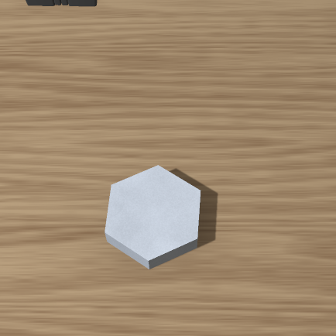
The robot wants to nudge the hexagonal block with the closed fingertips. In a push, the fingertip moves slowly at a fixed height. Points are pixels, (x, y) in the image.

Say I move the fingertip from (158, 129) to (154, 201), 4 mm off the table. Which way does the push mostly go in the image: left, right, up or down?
down

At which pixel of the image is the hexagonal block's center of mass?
(153, 216)

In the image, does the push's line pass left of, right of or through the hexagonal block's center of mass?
Through it

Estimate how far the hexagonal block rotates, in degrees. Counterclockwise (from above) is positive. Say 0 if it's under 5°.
0
